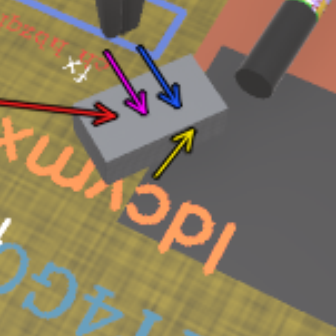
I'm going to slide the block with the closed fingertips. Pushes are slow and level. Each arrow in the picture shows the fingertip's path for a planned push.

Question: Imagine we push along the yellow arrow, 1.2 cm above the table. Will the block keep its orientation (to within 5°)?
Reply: No.
